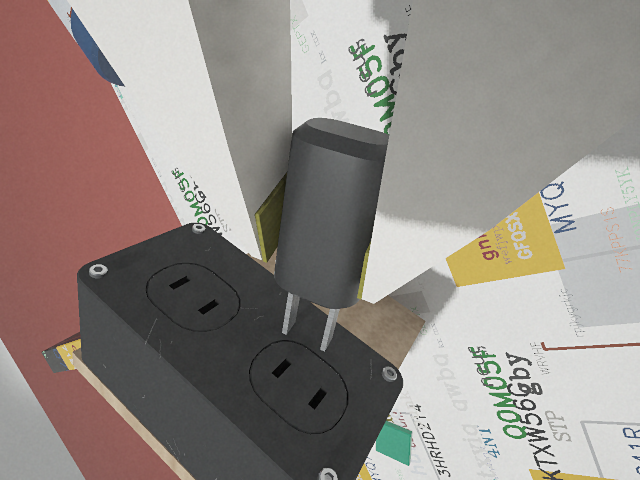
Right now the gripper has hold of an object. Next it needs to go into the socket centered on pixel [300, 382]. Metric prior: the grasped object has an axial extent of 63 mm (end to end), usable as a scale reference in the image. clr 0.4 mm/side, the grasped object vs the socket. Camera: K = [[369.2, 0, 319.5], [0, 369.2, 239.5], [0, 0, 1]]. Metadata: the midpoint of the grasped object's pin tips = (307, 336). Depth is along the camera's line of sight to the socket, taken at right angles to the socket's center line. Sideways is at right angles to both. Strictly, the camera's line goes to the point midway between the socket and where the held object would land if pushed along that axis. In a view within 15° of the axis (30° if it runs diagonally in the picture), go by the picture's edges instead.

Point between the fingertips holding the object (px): (323, 255)
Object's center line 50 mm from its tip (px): (338, 186)
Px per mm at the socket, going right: 3.7
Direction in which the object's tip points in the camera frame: [-0.17, 0.85, 0.51]
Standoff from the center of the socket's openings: 1.4 mm
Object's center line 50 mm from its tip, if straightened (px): (373, 202)
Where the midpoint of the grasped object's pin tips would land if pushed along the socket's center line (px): (305, 339)
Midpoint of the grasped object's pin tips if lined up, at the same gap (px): (301, 379)
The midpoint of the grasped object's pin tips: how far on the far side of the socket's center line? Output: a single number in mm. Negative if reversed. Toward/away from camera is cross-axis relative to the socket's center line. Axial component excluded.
14.5
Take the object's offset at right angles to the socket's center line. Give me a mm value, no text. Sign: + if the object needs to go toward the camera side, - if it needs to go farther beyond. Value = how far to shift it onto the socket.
14.5
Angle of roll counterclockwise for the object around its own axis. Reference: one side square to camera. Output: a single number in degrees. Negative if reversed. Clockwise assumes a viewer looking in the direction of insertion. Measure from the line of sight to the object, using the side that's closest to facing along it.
-15
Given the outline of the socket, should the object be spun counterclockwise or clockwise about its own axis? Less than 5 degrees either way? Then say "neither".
Clockwise
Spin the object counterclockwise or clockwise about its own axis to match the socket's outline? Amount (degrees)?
Clockwise, 10 degrees
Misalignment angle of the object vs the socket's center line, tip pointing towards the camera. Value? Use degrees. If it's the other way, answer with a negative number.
2
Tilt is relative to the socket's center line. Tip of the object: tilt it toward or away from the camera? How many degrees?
Away, 2°
